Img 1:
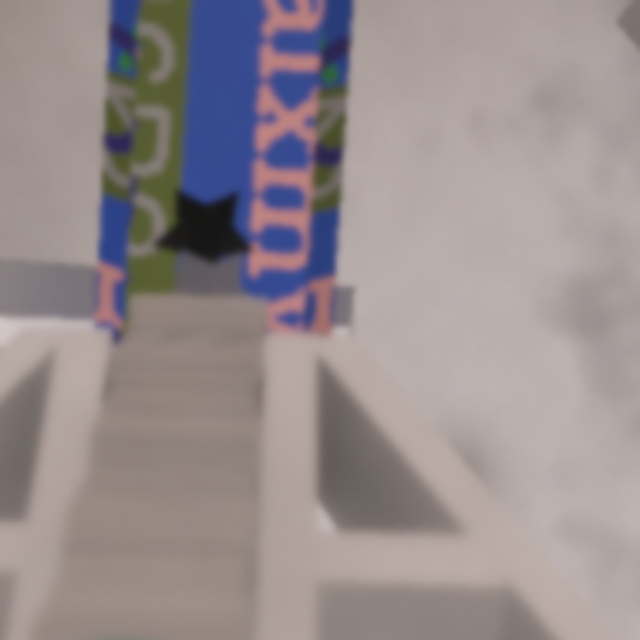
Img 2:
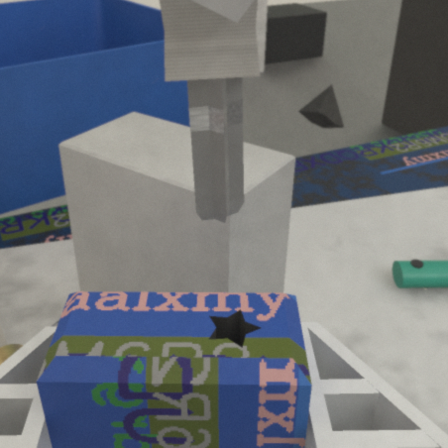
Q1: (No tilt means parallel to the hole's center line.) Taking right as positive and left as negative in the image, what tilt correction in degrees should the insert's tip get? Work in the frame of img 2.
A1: -2°
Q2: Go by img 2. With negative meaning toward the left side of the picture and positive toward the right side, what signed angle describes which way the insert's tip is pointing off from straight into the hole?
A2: +2°
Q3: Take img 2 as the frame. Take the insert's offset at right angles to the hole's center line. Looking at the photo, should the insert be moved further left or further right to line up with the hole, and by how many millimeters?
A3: Further right, 1.7 mm
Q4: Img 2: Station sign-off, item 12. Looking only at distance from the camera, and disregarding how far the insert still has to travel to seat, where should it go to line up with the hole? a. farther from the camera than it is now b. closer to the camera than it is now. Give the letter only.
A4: b
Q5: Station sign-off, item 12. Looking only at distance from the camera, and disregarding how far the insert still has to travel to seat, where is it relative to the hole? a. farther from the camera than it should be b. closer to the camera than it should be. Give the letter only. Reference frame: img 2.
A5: a
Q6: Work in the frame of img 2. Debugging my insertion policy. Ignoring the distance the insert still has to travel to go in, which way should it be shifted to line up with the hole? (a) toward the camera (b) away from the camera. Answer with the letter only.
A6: a
